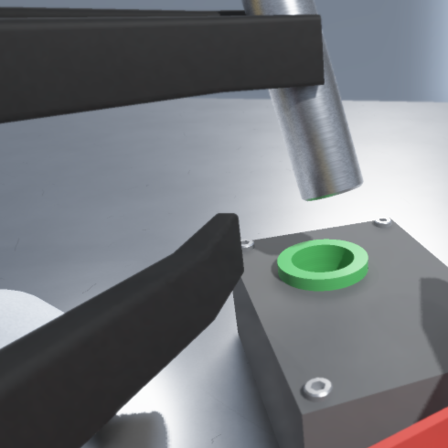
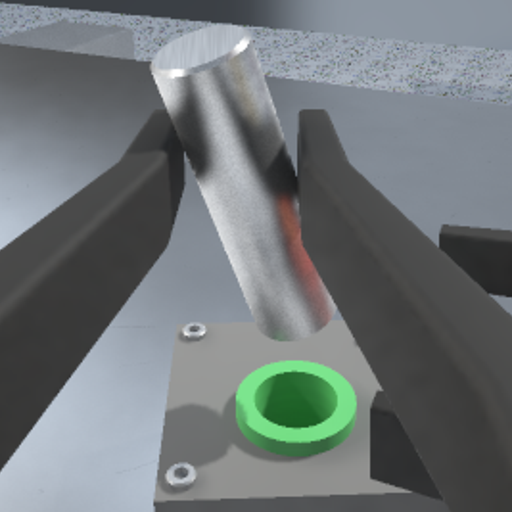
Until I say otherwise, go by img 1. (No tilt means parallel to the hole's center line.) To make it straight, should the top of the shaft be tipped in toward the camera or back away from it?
It should be tipped 14 degrees in toward the camera.

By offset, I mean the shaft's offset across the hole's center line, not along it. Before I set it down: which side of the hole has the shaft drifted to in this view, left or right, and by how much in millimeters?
Right, 4 millimeters

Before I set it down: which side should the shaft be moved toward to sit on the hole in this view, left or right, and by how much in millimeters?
Left, 4 millimeters

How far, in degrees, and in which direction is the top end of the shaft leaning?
14° to the left

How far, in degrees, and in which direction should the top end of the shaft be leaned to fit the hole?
14° to the right

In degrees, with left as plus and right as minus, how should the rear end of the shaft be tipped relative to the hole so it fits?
-14°

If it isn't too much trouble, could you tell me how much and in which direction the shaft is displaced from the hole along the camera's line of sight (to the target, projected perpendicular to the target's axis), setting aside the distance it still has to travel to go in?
1 mm away from the camera

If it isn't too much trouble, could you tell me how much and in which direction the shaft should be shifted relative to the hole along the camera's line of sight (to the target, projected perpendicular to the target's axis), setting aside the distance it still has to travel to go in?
1 mm toward the camera
